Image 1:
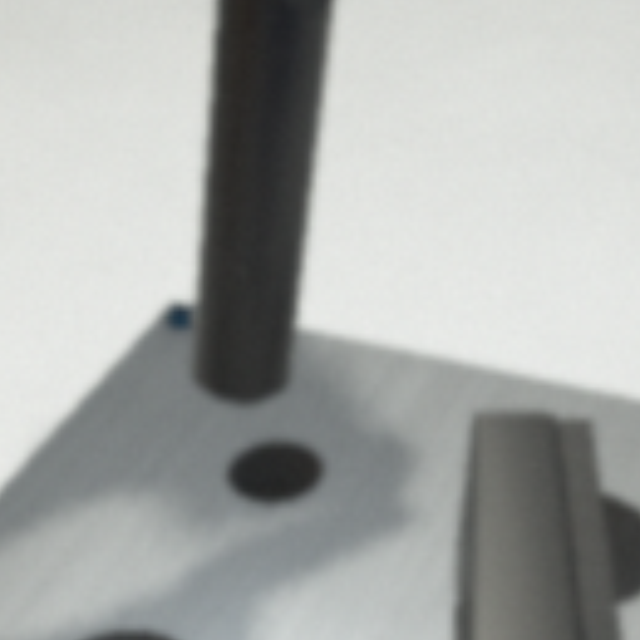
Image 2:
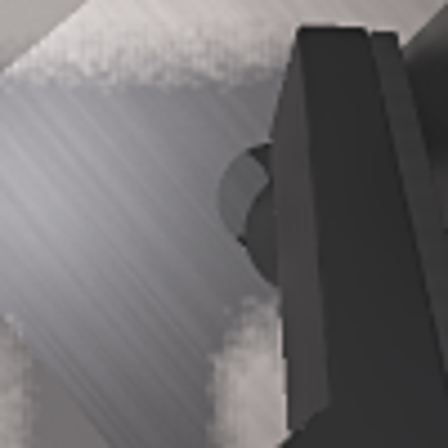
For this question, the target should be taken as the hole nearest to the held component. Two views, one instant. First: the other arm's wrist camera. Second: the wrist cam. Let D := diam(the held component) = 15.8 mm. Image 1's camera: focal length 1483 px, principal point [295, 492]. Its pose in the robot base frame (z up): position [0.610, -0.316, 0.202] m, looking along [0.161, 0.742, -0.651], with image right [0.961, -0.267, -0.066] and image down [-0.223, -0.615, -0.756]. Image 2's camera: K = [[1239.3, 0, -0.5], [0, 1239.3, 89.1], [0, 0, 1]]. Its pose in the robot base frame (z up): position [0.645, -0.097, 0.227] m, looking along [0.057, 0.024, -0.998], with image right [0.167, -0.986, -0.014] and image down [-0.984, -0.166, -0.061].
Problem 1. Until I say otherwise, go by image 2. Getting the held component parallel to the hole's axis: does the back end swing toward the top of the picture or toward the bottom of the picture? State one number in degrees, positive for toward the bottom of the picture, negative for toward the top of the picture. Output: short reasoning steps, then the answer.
Tip at [303, 237]
50 mm back along its center line: [417, 160]
If it were straight, that would be at [433, 270]
The difference has a component of 109.2 px toward the top of the picture
At about 11.3 px/mm, that's 109.2 / 11.3 = 9.7 mm
Its back end leans asin(9.7 / 50) = 11° that way, so its tip points toward the bottom of the picture
Answer: 11

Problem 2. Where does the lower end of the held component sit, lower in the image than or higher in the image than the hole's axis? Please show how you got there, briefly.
Tip at [303, 237], hole at [272, 199]
Gap along the axis ≈ 19.1 mm
Pushed straight in, it lands at [272, 229]
Its miss has a component of 30.6 px toward the bottom of the picture
Scale that way ≈ 6.97 px/mm
Offset = 30.6 / 6.97 = 4.4 mm
Answer: Lower
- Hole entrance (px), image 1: [275, 471]
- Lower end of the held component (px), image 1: [239, 385]
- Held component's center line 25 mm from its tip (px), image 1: [253, 236]
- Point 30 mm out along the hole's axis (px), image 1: [260, 317]
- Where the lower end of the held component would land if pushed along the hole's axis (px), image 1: [250, 479]
